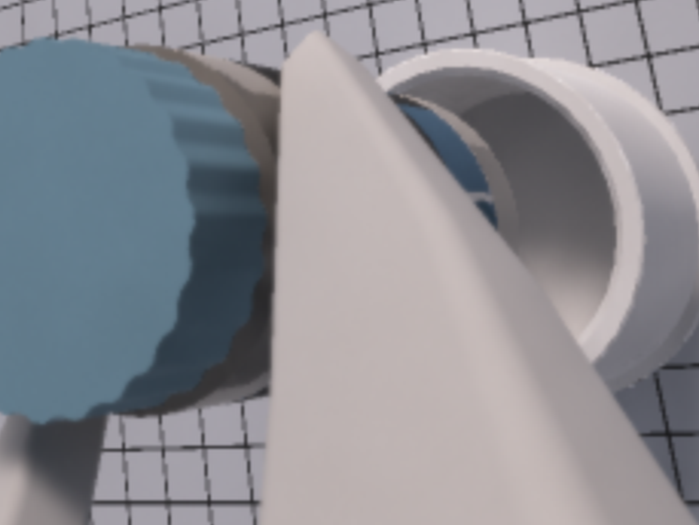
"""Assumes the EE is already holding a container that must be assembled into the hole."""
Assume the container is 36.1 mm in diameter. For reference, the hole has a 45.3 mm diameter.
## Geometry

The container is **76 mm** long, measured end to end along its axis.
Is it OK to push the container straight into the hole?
Yes. It's lined up and straight, so slide it straight in.
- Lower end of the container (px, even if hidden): (396, 228)
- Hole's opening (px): (463, 221)
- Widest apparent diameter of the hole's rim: 307 px
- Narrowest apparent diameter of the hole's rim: 276 px
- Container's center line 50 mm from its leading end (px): (196, 225)
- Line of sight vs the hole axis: 22 deg
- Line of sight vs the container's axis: 25 deg
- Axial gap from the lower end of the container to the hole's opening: 26 mm
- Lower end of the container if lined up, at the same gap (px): (389, 219)
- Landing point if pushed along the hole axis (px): (470, 229)
